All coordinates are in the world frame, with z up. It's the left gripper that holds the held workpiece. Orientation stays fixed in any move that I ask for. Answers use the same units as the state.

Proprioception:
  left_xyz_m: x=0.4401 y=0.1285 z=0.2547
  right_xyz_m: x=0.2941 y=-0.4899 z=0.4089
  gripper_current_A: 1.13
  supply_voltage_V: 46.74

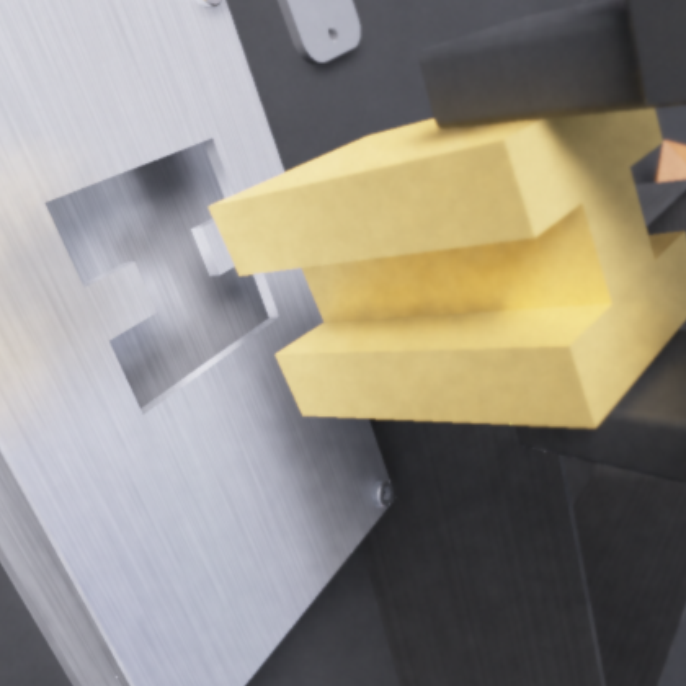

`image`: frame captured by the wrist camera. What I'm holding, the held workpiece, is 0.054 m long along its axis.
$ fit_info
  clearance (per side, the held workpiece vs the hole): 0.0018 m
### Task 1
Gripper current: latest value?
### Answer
1.13 A
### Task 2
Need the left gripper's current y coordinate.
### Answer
0.1285 m
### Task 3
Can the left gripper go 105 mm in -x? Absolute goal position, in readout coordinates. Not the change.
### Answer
x=0.3351 y=0.1285 z=0.2547
